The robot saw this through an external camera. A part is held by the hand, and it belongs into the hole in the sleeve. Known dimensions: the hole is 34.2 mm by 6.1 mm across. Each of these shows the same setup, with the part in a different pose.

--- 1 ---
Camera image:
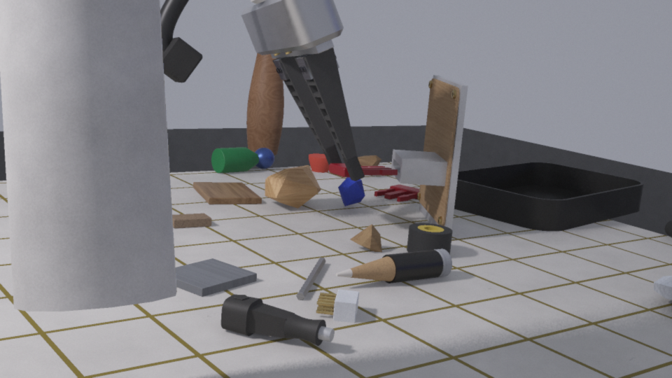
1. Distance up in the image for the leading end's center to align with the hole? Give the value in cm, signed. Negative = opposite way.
+0.41
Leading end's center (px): (390, 170)

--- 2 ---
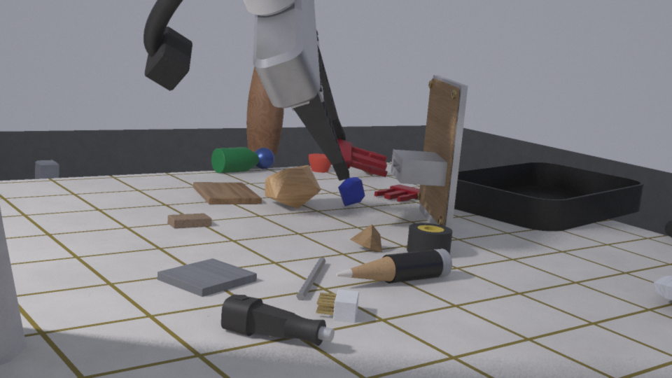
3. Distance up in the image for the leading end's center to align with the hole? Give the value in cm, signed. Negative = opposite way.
+0.12
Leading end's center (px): (386, 166)

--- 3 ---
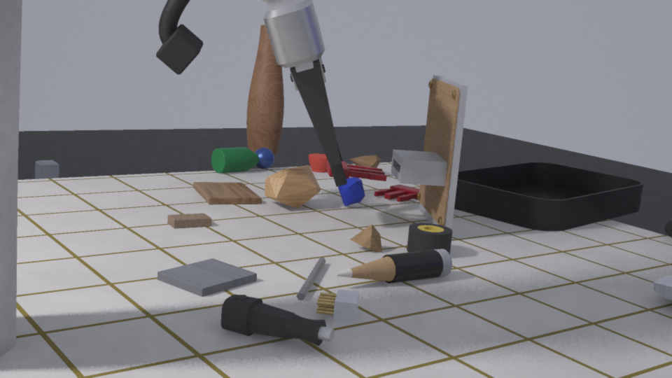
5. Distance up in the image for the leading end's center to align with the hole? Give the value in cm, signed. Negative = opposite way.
+0.79
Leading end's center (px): (384, 174)

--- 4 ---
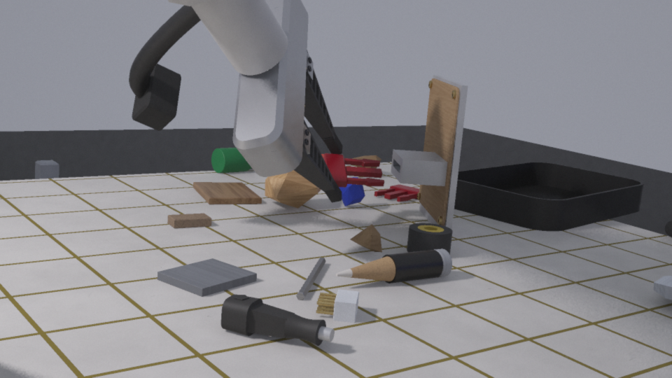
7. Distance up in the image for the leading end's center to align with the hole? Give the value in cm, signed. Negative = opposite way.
+0.67
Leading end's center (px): (381, 173)

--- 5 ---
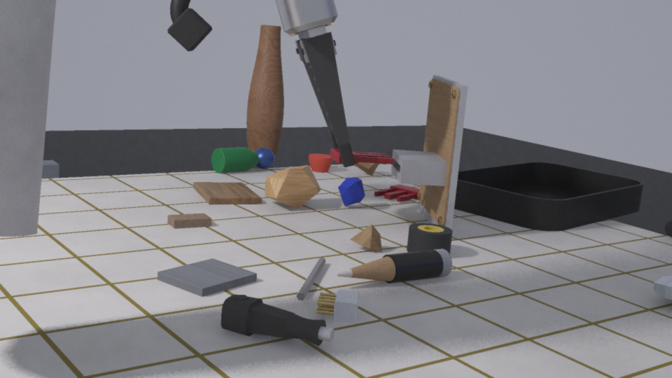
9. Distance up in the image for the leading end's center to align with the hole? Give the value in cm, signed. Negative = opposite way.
-0.52
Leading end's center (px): (389, 159)

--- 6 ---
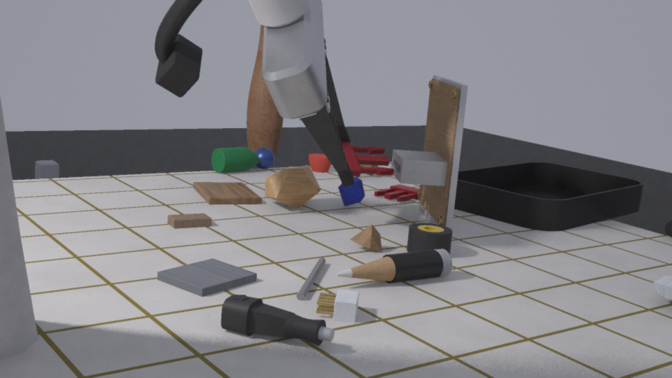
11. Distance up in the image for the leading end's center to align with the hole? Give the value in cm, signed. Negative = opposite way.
-0.34
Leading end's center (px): (388, 161)

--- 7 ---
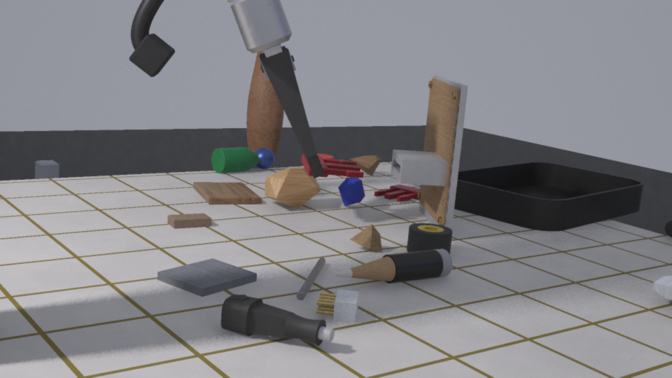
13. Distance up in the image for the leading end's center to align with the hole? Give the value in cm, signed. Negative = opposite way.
+0.50
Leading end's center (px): (359, 169)

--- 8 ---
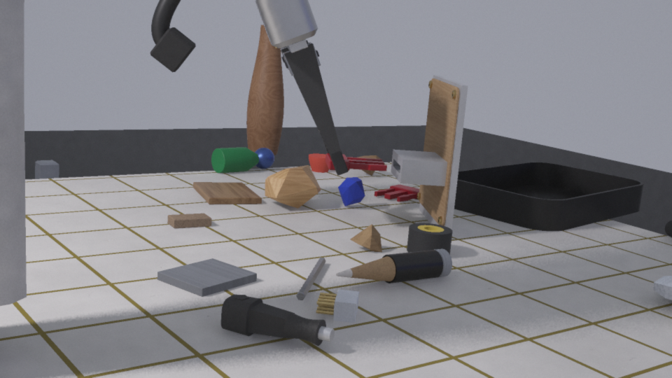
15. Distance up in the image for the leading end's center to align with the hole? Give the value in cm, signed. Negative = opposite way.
0.00
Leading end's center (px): (384, 165)
